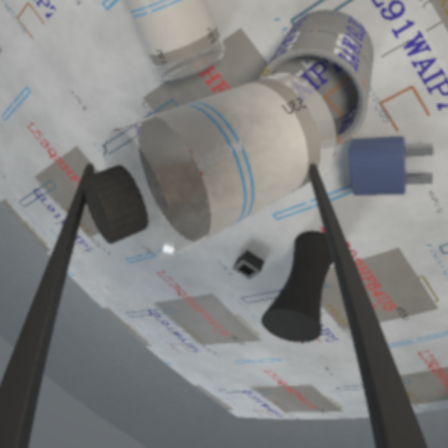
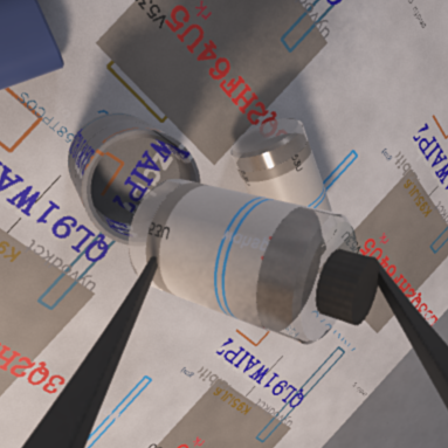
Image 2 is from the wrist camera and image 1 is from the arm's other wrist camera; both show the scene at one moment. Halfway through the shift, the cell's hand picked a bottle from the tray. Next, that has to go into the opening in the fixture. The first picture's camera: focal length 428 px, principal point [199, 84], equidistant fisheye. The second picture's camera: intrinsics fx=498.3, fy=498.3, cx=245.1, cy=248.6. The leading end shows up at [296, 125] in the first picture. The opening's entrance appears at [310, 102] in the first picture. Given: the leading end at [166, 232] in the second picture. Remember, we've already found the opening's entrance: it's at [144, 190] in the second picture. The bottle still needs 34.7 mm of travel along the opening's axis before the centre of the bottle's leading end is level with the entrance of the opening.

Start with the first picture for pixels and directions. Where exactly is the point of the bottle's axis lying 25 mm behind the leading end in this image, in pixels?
[248, 147]

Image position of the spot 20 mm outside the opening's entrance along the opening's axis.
[302, 124]

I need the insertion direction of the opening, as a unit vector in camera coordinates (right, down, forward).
[0.40, -0.44, 0.80]

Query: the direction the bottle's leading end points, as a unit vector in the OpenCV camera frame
[0.82, -0.26, 0.51]

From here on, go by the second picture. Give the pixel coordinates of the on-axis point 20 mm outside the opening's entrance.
[155, 202]

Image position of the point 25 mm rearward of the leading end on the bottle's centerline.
[215, 247]

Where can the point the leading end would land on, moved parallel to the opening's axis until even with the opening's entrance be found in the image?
[146, 208]

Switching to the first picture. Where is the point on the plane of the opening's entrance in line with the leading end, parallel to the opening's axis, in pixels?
[312, 86]

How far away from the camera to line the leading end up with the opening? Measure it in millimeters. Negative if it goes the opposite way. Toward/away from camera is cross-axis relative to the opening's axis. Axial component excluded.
8

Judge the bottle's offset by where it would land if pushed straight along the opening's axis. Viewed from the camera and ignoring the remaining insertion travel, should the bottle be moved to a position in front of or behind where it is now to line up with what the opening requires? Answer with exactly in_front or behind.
behind

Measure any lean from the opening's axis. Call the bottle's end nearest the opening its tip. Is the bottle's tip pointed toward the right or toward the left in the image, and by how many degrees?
Toward the right, 31.0°

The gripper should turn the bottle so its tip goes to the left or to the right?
So the tip goes to the left.

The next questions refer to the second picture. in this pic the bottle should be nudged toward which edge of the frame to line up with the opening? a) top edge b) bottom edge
a

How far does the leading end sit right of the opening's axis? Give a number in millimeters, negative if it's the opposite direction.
0
